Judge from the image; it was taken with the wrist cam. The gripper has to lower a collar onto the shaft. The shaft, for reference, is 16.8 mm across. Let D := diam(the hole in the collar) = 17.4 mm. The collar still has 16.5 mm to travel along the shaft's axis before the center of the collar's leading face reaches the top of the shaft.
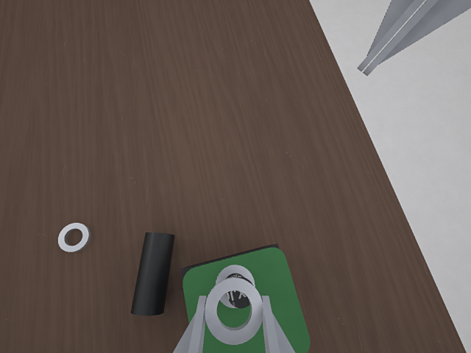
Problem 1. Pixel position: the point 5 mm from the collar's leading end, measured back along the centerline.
(234, 310)
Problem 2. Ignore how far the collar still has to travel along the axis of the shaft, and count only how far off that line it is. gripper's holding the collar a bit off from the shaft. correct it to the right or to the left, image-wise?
to the right
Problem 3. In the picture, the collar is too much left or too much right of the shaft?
Too much left
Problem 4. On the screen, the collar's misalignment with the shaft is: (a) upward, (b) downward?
(b) downward
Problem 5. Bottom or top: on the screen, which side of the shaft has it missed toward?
bottom
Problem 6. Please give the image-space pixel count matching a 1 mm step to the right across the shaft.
1.7
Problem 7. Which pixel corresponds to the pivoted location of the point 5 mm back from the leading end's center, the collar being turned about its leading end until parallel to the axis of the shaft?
(234, 310)
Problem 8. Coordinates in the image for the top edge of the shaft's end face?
(241, 281)
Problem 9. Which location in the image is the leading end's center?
(233, 307)
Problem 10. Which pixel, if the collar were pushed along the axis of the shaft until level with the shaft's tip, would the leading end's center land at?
(230, 302)
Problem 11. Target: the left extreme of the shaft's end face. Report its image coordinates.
(230, 293)
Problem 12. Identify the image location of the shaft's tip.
(241, 292)
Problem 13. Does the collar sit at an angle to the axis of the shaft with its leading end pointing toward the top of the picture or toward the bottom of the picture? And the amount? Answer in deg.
0°
